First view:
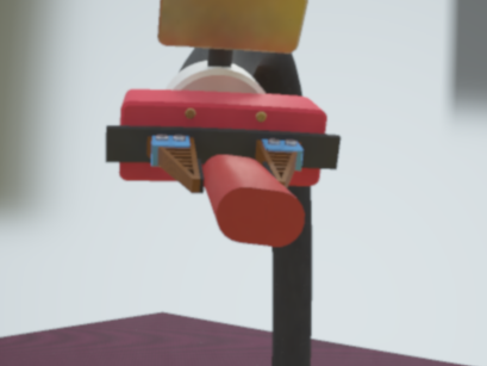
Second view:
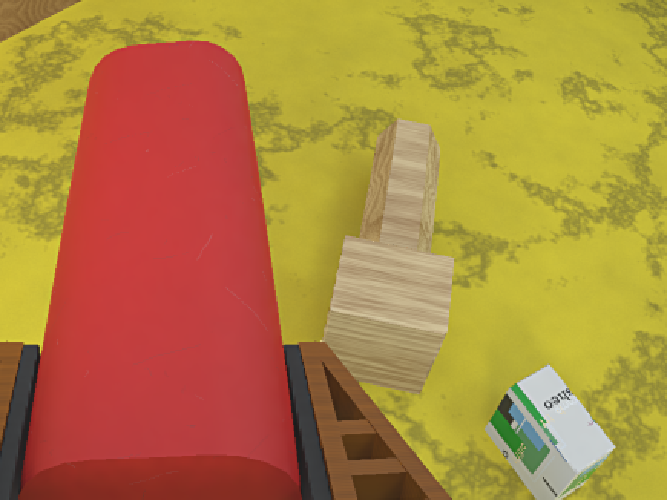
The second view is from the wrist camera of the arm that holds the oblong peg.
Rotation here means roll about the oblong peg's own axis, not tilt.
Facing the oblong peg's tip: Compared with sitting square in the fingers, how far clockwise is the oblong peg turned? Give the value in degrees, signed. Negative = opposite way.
5
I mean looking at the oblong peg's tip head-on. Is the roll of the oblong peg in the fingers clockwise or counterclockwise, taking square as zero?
Clockwise
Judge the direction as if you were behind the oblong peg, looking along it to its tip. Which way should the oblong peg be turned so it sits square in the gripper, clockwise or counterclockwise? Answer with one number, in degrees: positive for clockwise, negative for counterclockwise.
5
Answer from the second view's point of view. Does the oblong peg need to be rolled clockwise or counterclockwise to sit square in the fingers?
Clockwise
